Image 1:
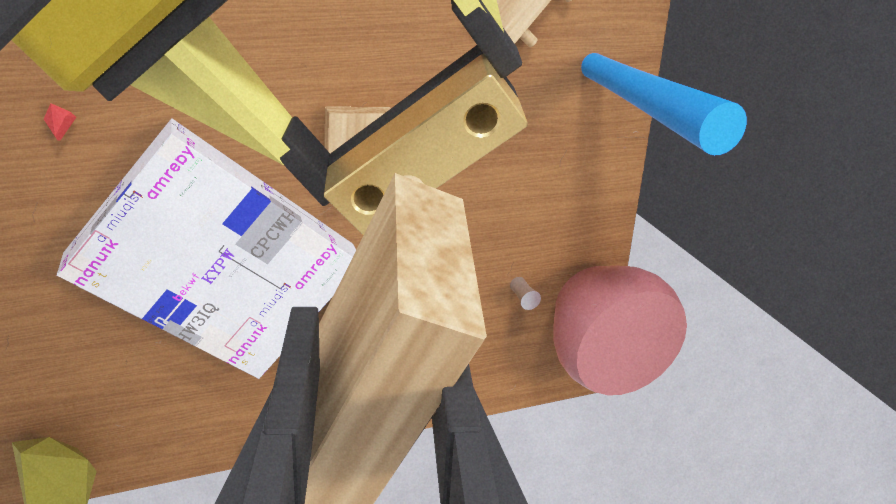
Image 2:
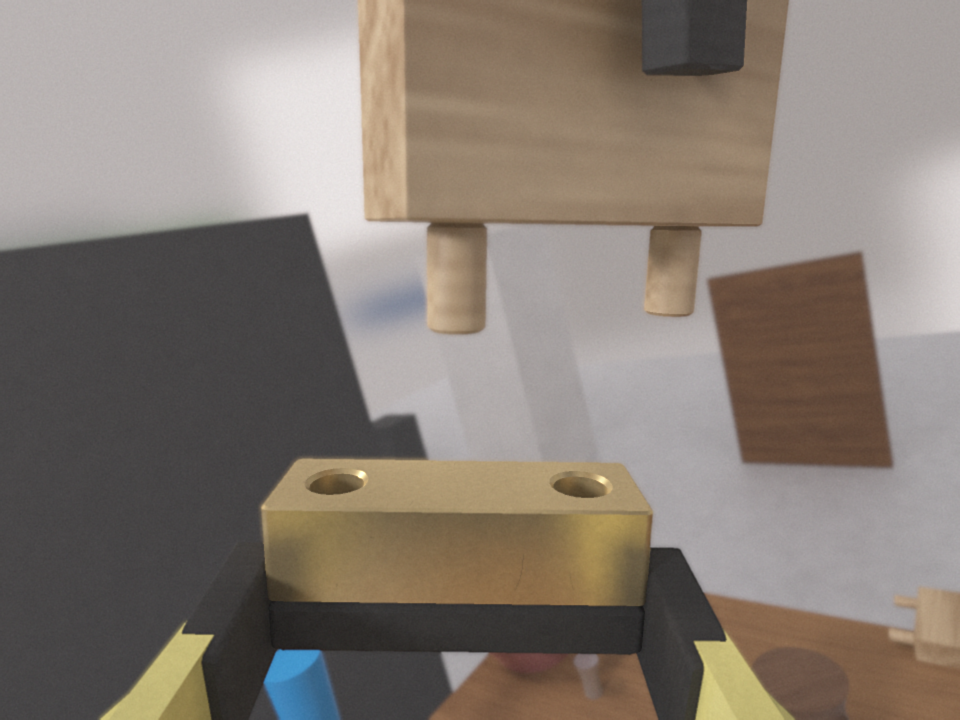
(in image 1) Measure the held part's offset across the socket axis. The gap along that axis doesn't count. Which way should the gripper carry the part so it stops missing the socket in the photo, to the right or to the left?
It should carry it to the right.
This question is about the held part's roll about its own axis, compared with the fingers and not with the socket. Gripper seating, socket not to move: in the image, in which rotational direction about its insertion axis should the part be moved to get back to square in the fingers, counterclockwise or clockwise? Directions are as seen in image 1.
Counterclockwise
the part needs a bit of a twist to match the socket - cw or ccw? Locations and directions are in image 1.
cw
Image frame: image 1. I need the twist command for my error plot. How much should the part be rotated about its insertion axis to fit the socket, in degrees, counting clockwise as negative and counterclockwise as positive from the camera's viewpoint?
-27.4°
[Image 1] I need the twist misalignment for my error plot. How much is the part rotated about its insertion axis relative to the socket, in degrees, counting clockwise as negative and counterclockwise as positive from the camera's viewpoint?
27.4°
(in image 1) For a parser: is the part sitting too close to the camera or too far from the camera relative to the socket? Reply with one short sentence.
It is too far from the camera.
